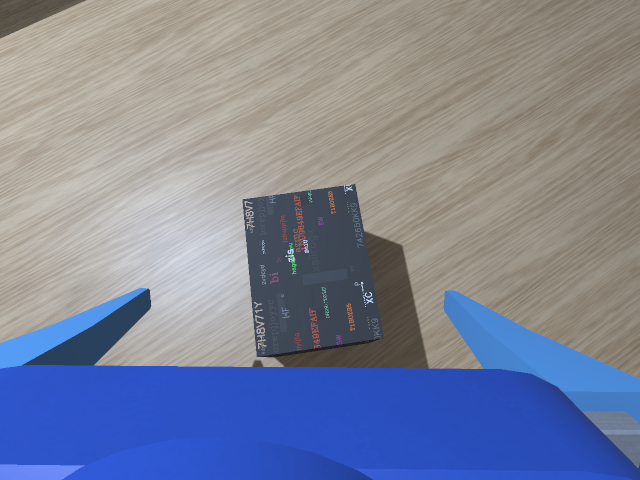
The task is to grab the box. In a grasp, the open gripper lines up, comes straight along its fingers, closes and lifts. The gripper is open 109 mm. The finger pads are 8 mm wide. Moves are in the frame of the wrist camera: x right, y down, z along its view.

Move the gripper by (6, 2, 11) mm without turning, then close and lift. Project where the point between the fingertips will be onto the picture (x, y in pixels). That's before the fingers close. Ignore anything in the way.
(312, 299)

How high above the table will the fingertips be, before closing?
60 mm

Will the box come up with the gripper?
No

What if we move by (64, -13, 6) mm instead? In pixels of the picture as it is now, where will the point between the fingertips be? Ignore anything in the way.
(463, 262)

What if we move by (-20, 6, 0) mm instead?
(243, 314)
